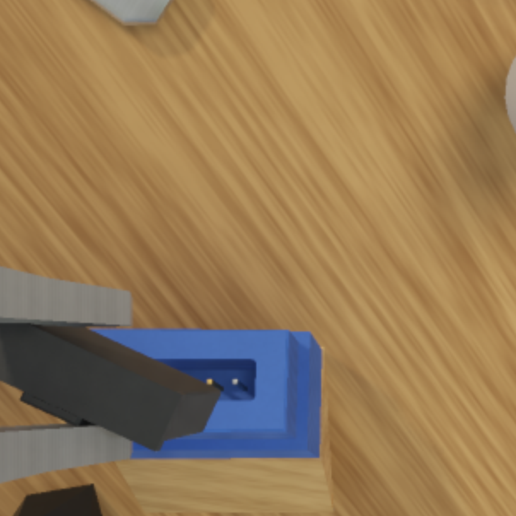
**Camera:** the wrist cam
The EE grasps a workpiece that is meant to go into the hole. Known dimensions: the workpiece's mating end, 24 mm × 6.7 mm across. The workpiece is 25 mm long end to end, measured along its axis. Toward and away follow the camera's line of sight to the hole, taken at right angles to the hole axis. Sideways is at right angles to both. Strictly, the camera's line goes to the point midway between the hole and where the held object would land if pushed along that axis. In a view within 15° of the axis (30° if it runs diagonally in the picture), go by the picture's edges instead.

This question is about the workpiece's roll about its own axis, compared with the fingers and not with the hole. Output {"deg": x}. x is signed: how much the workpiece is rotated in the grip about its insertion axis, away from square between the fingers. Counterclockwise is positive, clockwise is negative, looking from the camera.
{"deg": -25}
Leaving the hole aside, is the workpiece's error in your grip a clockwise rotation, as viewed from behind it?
Yes
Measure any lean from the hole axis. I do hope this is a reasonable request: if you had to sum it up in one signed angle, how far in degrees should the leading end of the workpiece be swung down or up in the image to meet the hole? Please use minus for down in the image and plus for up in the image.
-8°
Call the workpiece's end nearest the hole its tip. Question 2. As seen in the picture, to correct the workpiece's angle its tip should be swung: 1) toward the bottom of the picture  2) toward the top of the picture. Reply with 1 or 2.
1
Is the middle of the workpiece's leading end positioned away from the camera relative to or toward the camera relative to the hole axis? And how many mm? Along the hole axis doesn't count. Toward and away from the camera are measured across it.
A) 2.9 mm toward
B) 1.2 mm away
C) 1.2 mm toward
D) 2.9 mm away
A
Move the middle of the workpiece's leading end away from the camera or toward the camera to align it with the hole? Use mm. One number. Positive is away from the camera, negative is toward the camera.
2.9
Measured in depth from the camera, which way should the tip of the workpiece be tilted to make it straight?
Toward the camera
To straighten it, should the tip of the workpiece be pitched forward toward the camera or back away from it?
The tip should be pitched forward toward the camera.
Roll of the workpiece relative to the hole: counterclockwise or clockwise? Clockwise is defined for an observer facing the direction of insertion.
clockwise
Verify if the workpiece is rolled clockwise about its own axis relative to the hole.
yes
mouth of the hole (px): (182, 379)
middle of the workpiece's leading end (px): (133, 375)
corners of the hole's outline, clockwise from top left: (109, 358), (256, 359), (255, 400), (106, 400)
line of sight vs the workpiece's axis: 17°
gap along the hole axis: 27.8 mm
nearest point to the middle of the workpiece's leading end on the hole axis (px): (128, 346)
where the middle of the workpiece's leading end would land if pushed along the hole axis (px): (186, 404)
